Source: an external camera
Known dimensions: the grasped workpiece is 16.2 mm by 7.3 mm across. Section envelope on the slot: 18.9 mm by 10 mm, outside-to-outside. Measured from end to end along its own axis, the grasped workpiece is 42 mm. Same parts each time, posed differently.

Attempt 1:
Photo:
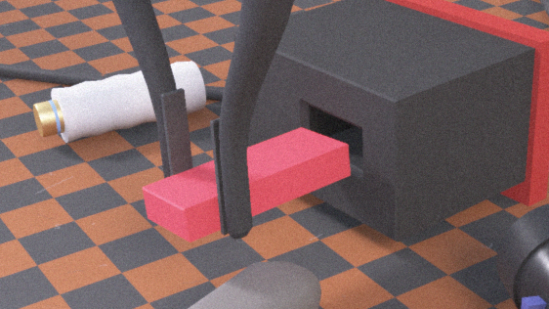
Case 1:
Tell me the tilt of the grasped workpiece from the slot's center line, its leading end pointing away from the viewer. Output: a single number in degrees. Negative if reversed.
0

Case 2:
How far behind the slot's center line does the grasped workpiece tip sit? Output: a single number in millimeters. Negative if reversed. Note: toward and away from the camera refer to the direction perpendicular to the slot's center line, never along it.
-1.1

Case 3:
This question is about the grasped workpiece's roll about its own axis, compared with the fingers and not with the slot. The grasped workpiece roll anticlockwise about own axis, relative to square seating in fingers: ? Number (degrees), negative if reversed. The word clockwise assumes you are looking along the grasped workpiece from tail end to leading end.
5

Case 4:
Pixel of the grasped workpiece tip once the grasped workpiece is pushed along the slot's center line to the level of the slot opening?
(336,146)

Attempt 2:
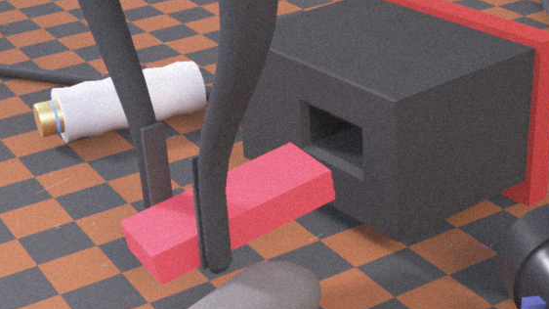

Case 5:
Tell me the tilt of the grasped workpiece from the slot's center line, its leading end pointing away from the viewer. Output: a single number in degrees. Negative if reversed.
-11

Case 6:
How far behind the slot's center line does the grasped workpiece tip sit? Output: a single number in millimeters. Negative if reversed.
-3.2

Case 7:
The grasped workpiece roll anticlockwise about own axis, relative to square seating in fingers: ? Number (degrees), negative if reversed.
1

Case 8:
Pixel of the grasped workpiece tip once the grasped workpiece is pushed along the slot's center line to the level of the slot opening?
(346,156)

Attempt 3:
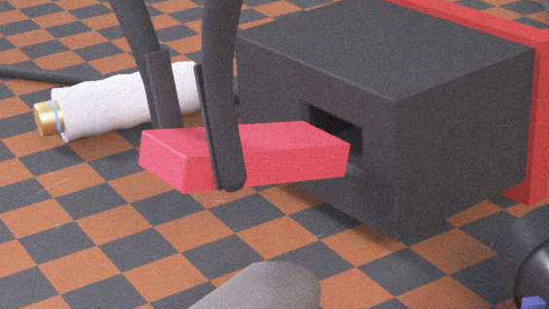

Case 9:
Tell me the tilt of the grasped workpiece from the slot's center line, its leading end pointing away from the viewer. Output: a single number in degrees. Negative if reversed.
8

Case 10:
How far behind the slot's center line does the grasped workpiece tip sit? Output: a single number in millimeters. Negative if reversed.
-2.5

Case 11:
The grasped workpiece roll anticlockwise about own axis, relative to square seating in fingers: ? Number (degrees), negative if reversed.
-9

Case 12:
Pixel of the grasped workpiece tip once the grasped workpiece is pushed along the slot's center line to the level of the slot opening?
(338,142)

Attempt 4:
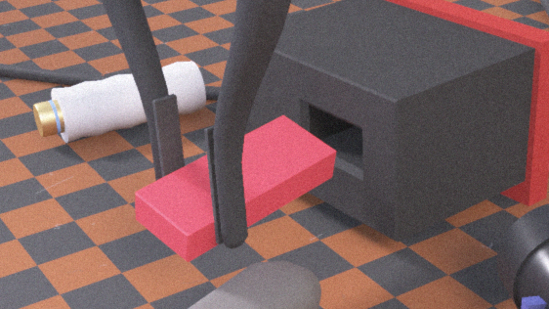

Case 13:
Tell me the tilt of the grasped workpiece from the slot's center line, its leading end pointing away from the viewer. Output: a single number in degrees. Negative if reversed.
5

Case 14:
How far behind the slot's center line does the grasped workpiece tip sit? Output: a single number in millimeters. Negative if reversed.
-0.3

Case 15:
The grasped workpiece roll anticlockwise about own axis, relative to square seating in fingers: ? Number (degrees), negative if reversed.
-15

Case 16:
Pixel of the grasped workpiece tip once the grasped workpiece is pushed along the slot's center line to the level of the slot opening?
(330,136)

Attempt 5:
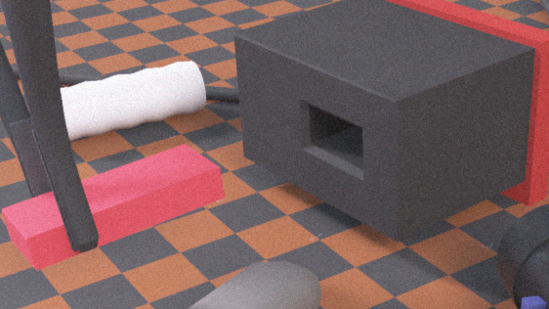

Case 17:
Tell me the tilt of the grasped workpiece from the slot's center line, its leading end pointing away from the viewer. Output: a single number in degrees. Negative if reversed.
-7

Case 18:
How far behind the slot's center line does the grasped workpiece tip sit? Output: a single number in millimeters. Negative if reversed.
7.5

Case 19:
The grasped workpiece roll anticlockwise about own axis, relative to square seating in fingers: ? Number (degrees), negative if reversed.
-14

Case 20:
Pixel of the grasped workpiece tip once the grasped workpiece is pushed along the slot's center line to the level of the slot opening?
(308,131)

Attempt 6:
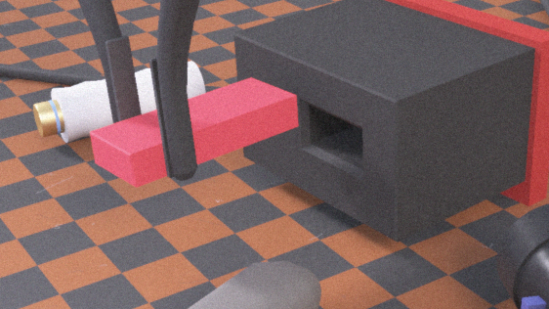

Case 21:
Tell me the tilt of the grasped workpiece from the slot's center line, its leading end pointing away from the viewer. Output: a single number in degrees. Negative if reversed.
1

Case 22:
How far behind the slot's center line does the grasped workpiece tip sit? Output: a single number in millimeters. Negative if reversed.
5.5

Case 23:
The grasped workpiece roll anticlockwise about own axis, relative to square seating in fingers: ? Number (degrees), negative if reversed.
-1

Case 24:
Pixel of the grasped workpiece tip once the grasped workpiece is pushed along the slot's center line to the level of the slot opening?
(299,92)

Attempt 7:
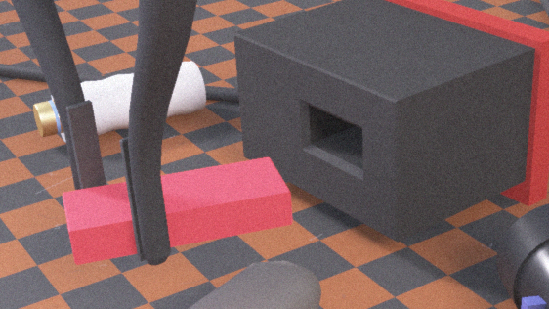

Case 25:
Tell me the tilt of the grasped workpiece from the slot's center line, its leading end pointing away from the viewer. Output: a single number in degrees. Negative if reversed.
-19

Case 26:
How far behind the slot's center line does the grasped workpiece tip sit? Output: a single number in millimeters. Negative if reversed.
-13.7

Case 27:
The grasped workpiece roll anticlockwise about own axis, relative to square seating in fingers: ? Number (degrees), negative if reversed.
0

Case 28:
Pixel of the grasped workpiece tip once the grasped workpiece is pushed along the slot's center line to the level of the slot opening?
(374,151)

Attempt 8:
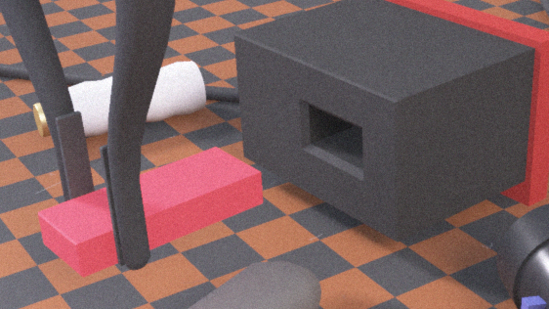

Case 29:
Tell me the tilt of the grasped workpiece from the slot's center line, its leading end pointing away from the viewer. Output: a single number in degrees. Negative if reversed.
0

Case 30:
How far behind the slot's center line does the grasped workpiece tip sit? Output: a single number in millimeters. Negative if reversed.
0.0

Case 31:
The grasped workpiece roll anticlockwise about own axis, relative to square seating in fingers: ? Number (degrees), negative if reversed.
0

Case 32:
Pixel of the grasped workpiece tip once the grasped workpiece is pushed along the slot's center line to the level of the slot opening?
(330,138)
